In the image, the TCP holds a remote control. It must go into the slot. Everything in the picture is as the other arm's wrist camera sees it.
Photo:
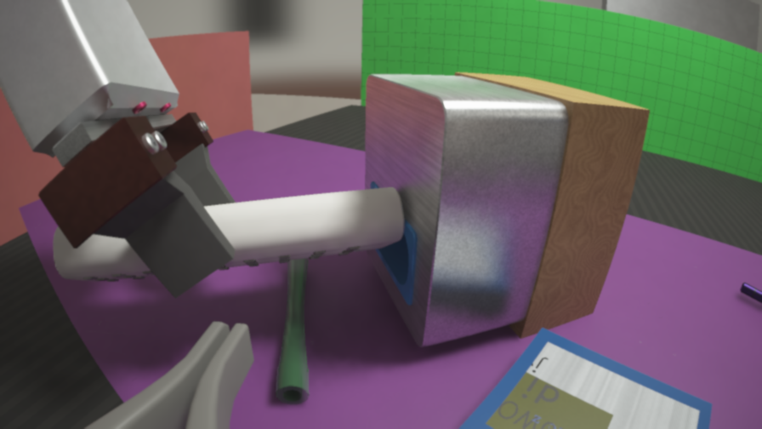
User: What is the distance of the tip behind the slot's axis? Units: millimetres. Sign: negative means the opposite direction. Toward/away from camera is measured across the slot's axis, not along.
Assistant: -2.7
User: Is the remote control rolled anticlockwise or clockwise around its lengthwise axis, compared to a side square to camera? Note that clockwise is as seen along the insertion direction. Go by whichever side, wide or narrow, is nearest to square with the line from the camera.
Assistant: Anticlockwise
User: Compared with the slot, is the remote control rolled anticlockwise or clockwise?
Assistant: Anticlockwise
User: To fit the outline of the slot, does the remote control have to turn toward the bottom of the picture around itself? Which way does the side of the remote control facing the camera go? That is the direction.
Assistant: Yes
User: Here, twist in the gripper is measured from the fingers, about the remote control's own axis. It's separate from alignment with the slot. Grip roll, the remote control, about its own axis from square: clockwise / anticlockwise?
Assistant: Anticlockwise
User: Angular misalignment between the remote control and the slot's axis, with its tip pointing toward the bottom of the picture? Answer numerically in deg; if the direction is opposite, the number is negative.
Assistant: 0
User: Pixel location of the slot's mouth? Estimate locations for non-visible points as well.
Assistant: [387, 238]
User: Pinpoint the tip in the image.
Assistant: [387, 219]
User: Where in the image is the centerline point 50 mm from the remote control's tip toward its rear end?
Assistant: [256, 235]
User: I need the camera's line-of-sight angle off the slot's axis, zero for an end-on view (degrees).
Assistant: 73°
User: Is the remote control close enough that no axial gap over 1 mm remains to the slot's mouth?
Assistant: Yes
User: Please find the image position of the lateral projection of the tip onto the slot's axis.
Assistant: [387, 238]
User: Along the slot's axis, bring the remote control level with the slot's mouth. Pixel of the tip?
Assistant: [387, 219]
